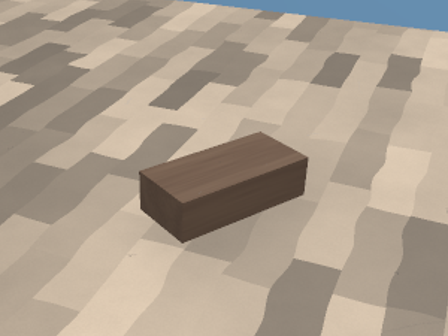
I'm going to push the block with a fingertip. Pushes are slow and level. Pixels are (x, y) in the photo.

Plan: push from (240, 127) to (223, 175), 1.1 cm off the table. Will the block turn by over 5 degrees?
Yes
